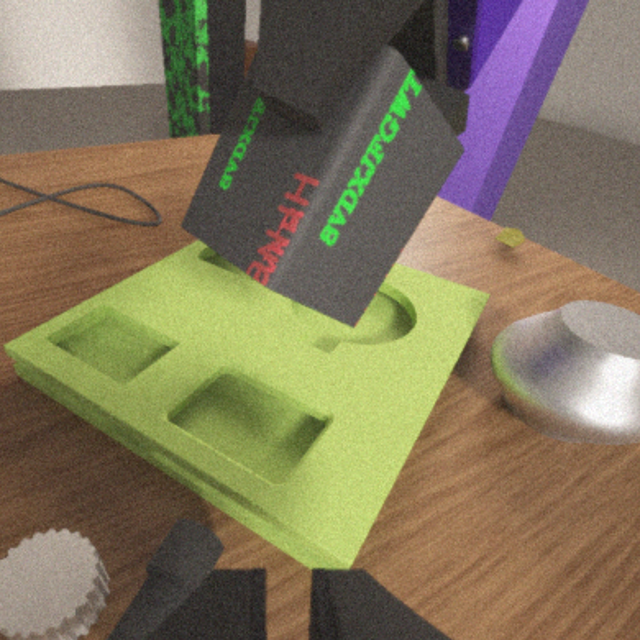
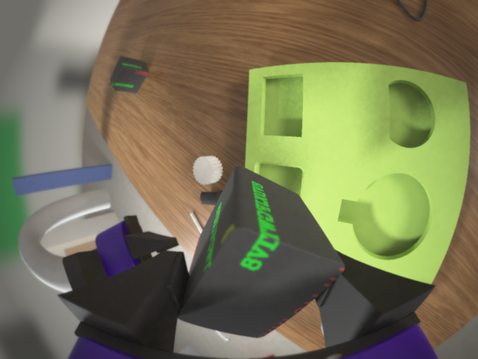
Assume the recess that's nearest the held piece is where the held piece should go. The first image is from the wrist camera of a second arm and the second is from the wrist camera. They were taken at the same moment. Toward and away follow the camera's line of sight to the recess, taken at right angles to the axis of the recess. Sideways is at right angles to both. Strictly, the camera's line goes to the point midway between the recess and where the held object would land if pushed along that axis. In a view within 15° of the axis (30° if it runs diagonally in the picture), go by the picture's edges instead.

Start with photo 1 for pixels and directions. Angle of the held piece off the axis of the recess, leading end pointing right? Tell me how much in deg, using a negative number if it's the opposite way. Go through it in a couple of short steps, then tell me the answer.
Leading end at [264, 275]
50 mm back along its center line: [343, 124]
If it were straight, that would be at [277, 97]
The difference has a component of 74.9 px right
At about 3.61 px/mm, that's 74.9 / 3.61 = 20.7 mm
Its rear end leans asin(20.7 / 50) = 24° that way, so its leading end points left
Answer: -24

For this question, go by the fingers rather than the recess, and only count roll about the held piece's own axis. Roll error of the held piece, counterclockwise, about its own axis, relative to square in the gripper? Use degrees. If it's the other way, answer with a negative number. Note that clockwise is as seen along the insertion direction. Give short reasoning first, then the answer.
Across its leading end, its midline runs from [214, 251] to [305, 295]
Square in the fingers, that would run from [236, 265] to [286, 283]
So it's rolled about 27° clockwise
Answer: -27

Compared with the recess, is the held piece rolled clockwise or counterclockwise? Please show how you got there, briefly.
Across its leading end, its midline runs from [214, 251] to [305, 295]
Matched to the recess, that would run from [236, 265] to [286, 283]
So it's rolled about 27° clockwise
Answer: clockwise

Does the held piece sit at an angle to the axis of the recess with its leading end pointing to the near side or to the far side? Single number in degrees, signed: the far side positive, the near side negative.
-25

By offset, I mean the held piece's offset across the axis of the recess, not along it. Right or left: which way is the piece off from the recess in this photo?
It's off to the right.

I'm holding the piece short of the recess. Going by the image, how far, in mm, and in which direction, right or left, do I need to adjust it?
2.8 mm, left

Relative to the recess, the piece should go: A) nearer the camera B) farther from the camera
A
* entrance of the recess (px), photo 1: [248, 414]
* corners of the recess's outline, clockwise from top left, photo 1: [162, 414], [224, 360], [332, 414], [280, 485]
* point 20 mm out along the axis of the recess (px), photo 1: [250, 381]
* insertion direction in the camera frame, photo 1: [-0.06, 0.70, 0.71]
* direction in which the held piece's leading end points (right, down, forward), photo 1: [-0.47, 0.82, 0.31]
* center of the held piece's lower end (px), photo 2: [246, 221]
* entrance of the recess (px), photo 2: [275, 198]
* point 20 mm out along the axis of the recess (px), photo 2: [266, 203]
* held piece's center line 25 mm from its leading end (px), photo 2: [248, 248]
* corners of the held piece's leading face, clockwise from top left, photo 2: [236, 163], [302, 196], [254, 263], [196, 241]
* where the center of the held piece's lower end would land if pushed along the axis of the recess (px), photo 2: [283, 198]
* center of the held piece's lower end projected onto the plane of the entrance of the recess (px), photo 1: [256, 403]
